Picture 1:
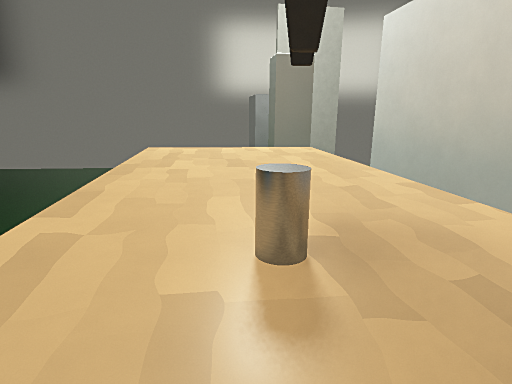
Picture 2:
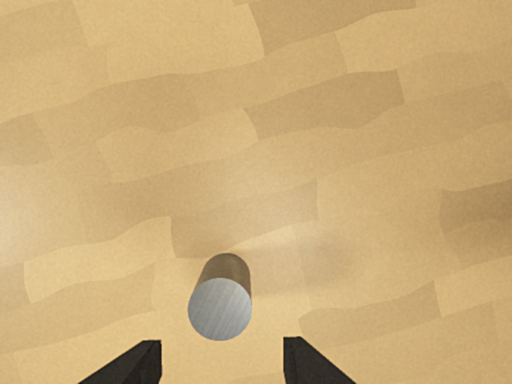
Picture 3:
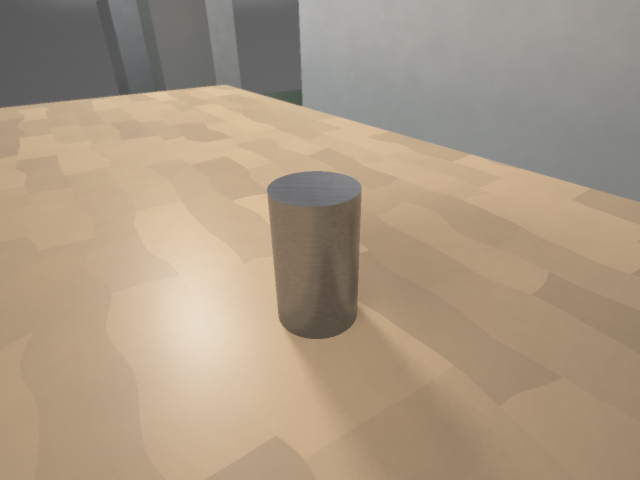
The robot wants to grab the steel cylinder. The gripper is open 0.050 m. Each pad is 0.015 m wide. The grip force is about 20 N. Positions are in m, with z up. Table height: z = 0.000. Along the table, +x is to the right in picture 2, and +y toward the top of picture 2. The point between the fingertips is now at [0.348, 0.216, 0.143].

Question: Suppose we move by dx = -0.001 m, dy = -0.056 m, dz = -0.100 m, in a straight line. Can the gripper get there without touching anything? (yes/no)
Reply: yes
